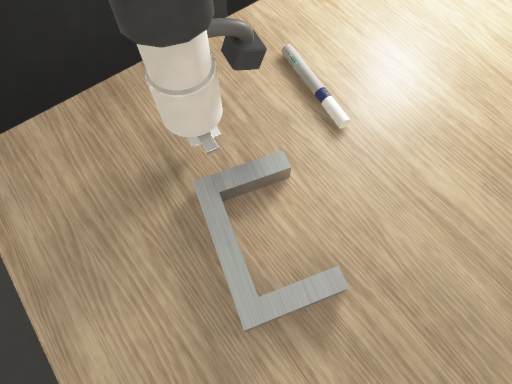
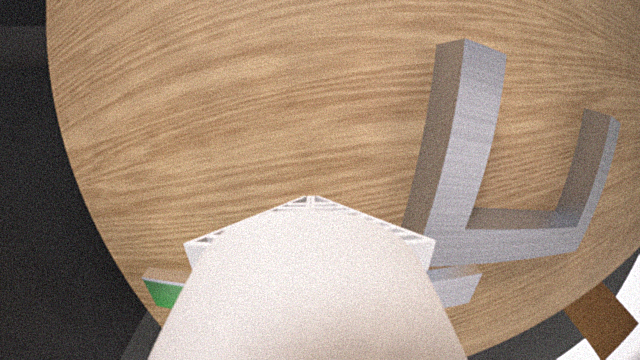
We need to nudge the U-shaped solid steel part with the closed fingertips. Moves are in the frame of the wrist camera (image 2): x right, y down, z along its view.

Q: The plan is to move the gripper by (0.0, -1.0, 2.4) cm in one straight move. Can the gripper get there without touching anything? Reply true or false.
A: false
